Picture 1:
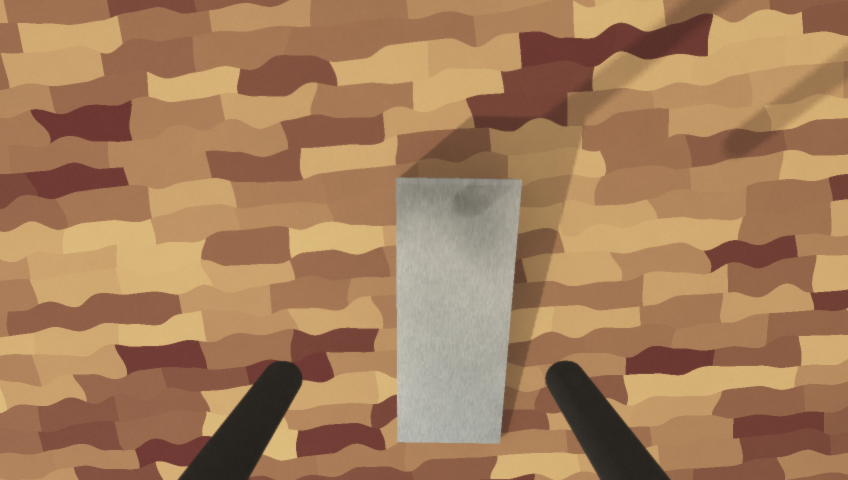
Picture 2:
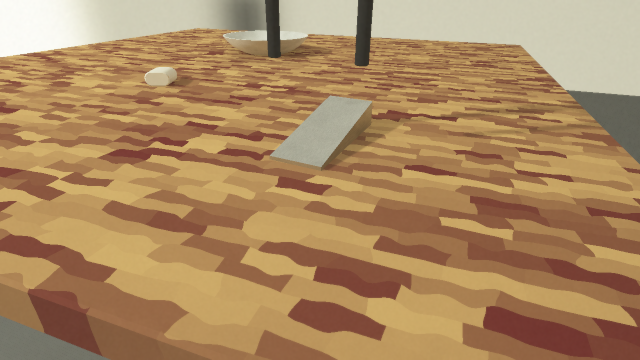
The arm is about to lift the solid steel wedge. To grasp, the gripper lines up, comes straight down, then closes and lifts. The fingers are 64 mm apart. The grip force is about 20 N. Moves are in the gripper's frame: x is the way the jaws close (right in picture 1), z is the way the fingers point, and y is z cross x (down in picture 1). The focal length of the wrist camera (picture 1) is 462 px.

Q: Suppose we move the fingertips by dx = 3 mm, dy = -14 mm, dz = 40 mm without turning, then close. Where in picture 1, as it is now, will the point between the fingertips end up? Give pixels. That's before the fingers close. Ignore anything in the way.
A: [431, 287]

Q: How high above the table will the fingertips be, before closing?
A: 23 mm

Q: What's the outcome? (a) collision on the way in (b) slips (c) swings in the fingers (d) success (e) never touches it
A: e

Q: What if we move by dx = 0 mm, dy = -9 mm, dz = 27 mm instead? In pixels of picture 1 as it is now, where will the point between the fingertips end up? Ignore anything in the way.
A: [423, 313]

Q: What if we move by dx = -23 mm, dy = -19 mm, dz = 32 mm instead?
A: [353, 278]

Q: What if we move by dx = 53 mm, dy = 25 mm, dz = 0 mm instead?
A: [618, 461]

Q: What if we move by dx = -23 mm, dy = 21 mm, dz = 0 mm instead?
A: [340, 451]

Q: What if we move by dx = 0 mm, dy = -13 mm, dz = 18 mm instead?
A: [423, 309]

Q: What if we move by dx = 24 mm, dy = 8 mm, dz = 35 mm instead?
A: [494, 352]

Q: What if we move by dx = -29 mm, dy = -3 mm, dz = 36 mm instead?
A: [339, 322]
